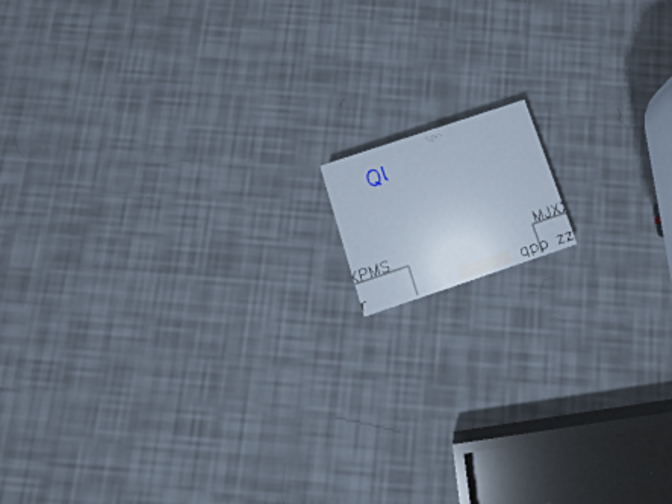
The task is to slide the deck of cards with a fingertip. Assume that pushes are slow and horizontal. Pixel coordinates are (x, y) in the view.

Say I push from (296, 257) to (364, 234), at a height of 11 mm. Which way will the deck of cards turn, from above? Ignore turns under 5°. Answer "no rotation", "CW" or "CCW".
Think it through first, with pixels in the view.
In the view, it goes mostly right.
The center of mass is at (447, 207).
The push's line passes through the center of mass.
Pushing right, through the center of mass, slides it with almost no turn.
Answer: no rotation
